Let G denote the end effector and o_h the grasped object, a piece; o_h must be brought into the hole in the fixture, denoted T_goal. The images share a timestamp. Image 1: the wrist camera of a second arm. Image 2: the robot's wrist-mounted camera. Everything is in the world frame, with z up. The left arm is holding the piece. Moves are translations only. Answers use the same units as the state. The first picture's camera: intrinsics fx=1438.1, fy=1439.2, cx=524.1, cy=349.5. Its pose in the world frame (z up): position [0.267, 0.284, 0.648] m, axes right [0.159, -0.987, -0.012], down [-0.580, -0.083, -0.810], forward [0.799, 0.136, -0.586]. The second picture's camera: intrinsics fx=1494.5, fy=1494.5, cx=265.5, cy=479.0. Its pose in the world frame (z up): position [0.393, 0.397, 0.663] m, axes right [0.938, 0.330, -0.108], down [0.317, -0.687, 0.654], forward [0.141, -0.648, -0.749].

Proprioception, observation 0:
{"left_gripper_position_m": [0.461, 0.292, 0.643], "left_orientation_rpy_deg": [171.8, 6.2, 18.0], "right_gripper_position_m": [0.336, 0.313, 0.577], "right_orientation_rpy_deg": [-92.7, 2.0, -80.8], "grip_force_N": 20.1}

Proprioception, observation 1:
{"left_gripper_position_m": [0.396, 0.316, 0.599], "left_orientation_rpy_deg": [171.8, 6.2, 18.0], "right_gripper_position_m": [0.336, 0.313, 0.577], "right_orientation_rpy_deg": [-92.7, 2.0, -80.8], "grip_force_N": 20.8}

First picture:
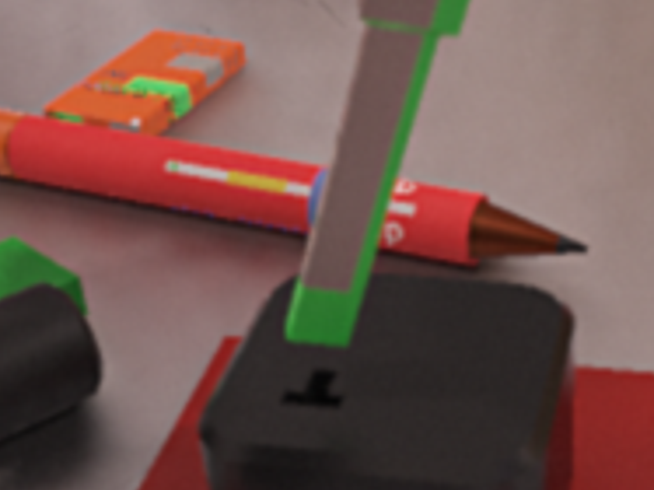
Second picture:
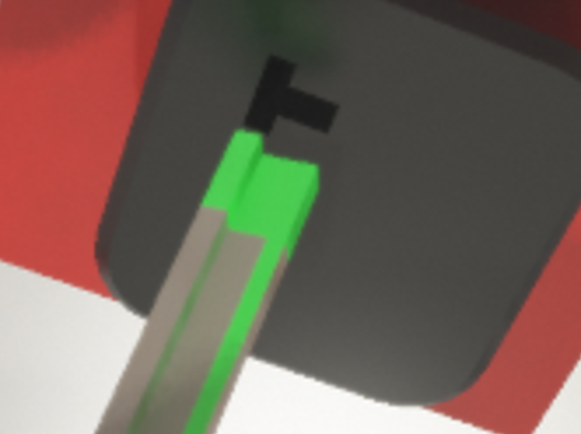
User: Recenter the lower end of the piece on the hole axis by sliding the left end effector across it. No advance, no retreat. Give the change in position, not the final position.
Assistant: [0.000, 0.001, 0.000]

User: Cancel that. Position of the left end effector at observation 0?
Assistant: [0.461, 0.292, 0.643]

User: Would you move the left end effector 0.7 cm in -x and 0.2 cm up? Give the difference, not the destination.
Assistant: [-0.007, 0.000, 0.002]
